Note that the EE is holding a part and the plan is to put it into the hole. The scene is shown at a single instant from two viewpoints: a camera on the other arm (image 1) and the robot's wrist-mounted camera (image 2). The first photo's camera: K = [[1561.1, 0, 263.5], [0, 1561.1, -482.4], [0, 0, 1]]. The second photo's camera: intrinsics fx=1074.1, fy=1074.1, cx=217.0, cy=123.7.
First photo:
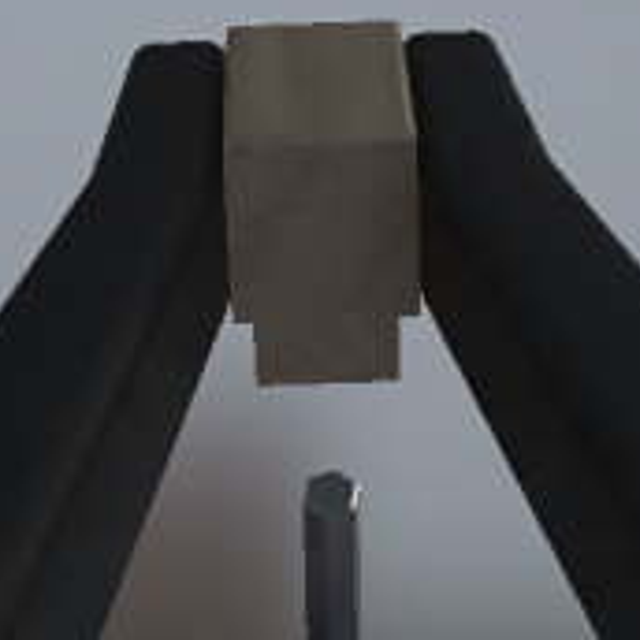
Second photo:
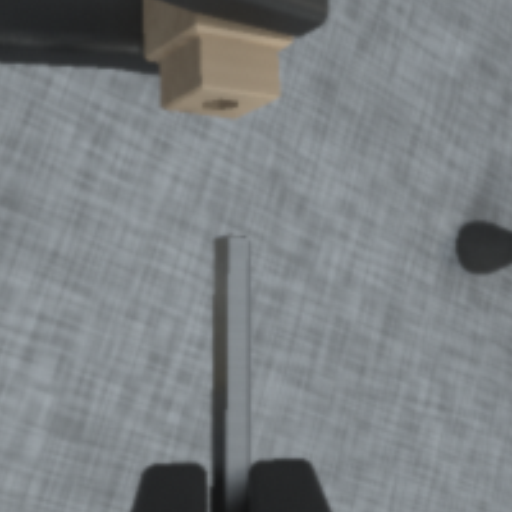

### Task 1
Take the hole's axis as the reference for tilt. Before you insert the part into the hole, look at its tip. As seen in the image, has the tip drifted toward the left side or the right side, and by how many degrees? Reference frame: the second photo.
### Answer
The right side, 2.8 degrees

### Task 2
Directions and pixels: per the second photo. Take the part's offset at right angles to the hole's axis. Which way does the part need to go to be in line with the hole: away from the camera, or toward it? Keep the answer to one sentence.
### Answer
It needs to go toward the camera.

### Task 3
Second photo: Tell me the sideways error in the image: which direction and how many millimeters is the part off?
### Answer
Right, 1.0 mm
